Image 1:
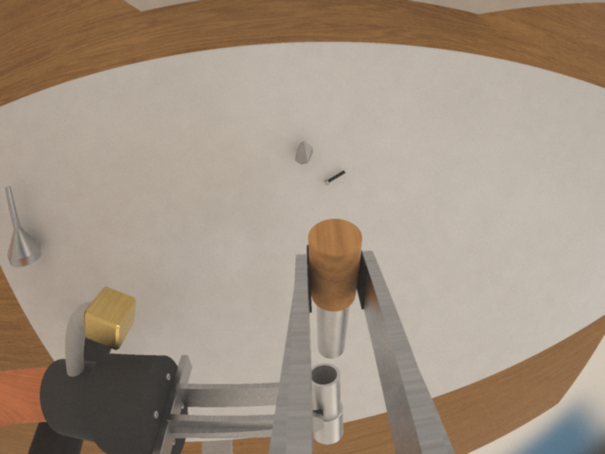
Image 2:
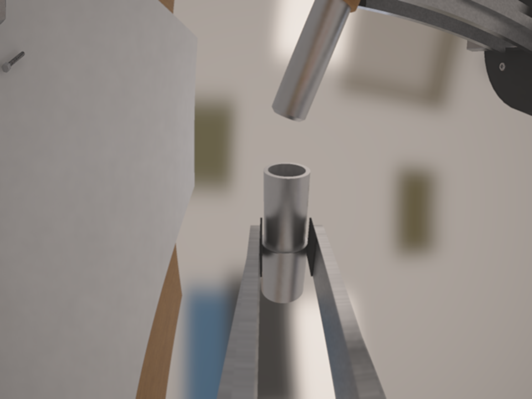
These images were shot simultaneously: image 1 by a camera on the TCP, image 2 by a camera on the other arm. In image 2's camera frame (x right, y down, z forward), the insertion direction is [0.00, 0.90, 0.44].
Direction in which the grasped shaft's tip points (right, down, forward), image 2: [-0.35, 0.84, 0.41]
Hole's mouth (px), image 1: (323, 374)
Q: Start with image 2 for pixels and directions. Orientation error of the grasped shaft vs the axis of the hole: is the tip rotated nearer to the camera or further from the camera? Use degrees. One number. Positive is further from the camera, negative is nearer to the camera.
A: -2
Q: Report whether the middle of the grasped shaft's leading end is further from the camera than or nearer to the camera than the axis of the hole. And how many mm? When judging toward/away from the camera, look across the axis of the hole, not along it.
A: Further, 5.1 mm
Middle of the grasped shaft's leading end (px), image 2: (287, 116)
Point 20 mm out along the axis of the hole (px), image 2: (288, 122)
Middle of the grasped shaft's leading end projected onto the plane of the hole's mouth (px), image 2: (285, 165)
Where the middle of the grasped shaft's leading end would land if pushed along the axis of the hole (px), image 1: (332, 373)
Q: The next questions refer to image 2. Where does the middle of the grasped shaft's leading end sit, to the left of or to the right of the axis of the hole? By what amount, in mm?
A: Left, 0.5 mm
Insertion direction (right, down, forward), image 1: [0.09, 0.93, 0.37]
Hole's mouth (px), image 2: (286, 169)
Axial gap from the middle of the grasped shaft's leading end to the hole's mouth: 21.7 mm
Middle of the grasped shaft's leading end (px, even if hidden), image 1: (331, 347)
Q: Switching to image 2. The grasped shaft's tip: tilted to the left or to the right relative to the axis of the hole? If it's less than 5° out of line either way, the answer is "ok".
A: Left
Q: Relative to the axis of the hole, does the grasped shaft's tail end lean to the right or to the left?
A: Right
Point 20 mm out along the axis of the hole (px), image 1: (322, 351)
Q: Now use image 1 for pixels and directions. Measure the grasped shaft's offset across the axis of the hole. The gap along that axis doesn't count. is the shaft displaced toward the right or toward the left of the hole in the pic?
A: toward the right
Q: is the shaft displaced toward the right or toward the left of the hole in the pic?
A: toward the right
